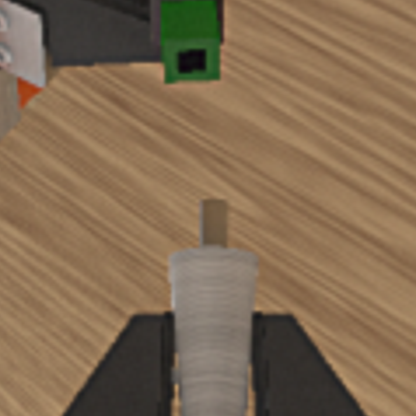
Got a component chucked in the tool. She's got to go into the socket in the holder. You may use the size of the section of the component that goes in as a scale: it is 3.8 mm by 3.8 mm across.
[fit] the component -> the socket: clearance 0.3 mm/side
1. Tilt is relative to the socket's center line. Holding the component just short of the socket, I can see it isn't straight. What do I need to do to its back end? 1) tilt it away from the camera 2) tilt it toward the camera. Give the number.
2

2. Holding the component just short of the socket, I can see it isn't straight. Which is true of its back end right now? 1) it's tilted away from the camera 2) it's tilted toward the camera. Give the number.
1

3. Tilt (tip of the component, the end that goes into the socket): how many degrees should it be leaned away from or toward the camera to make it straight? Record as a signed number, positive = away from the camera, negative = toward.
5.6°

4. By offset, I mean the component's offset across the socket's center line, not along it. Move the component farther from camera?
No

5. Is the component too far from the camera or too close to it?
Too far from the camera, by 3 mm.

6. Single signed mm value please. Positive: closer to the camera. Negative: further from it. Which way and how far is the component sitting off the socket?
-3

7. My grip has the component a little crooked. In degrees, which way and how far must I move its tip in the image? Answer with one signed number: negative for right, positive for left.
5.3°

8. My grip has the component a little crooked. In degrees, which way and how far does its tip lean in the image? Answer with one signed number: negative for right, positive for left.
-5.3°

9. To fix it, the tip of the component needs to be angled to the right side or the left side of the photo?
It needs to be angled to the left side.
